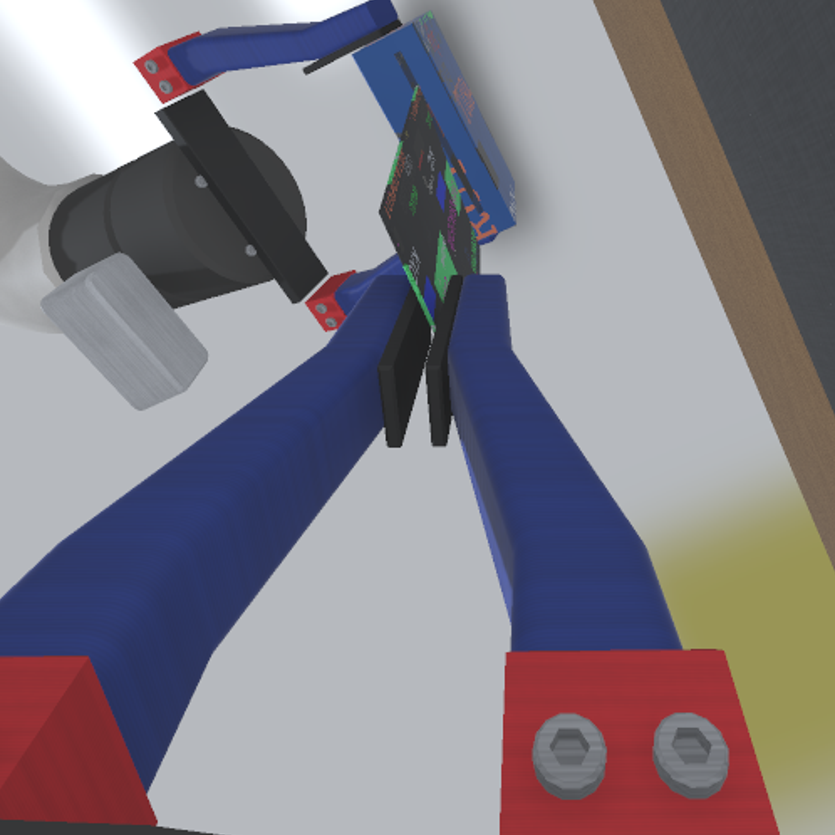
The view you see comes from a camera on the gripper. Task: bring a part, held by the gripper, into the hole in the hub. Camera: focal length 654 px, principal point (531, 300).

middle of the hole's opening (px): (441, 137)
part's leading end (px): (450, 172)
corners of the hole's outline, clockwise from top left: (394, 54), (400, 51), (484, 210), (478, 213)
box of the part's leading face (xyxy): [417, 89, 478, 244]
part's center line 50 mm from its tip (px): (444, 248)
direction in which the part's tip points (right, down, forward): [-0.08, -0.53, 0.85]

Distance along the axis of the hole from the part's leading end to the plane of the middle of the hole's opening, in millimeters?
Hard to tell from nearly end-on: roughly 9 to 32 mm. A look from the side would help.
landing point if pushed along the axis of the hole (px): (453, 160)

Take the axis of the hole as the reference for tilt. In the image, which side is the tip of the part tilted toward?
Left

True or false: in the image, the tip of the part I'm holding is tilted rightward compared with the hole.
False

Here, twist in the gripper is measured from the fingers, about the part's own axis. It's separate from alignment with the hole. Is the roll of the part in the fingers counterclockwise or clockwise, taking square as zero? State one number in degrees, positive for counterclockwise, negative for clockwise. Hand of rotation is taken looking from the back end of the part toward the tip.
16

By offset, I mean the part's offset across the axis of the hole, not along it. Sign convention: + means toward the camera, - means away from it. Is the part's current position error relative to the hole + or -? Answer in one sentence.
The error is -.

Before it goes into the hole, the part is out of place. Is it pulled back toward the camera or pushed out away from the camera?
Pushed out

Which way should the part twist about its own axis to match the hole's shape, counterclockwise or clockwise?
counterclockwise

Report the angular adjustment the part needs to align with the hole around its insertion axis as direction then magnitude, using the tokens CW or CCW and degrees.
CCW 8

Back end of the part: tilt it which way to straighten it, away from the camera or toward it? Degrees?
Toward the camera, 3°
